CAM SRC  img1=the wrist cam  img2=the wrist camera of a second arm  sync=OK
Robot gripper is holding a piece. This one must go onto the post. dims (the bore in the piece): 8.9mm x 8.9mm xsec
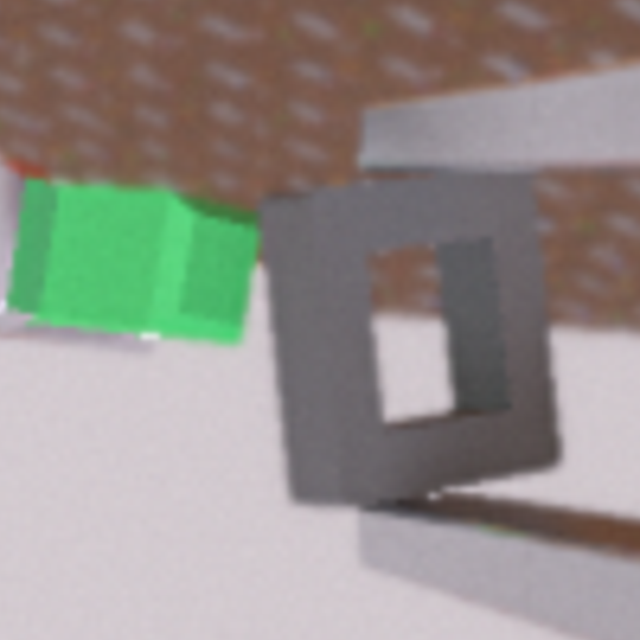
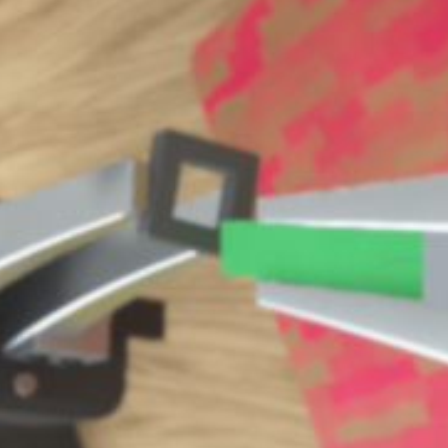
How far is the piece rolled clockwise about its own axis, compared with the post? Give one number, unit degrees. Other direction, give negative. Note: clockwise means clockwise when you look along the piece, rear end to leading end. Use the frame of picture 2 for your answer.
-14
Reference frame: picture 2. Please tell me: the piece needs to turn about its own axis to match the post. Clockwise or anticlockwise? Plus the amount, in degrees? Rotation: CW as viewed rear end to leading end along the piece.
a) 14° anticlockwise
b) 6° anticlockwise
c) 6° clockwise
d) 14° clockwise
d
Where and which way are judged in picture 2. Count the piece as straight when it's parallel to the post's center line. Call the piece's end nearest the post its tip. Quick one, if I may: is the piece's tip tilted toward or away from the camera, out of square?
Toward
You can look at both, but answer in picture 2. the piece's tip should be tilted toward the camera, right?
no
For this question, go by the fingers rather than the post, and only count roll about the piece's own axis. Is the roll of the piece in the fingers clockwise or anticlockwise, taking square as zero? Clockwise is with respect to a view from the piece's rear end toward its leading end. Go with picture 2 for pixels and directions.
anticlockwise
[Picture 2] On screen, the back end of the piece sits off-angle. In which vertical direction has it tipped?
Down
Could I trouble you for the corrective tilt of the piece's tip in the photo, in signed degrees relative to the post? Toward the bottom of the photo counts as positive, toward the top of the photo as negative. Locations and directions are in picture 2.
+6°
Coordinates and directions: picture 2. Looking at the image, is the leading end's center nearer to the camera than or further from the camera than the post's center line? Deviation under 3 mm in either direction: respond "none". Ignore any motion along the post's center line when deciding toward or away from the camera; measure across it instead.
none
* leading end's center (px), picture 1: (382, 334)
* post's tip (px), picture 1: (220, 271)
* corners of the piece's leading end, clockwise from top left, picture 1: (251, 193), (473, 170), (505, 467), (285, 508)
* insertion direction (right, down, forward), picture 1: [-0.60, -0.06, 0.80]
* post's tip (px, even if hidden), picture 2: (238, 246)
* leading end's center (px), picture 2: (206, 194)
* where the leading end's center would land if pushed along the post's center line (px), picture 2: (227, 194)
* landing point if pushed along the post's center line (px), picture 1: (306, 326)
